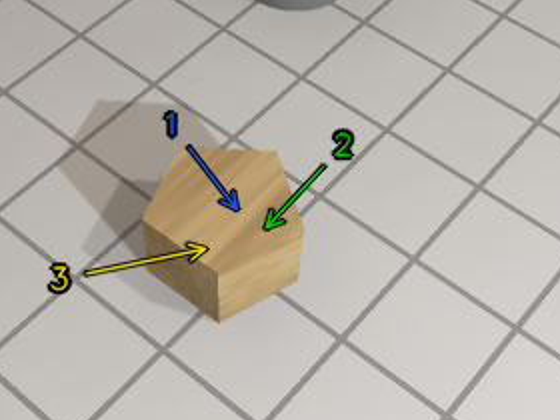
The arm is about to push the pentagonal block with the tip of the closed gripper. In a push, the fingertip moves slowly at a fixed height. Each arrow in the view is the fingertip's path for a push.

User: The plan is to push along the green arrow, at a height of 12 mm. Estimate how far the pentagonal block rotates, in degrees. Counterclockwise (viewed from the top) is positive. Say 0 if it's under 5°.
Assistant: -20
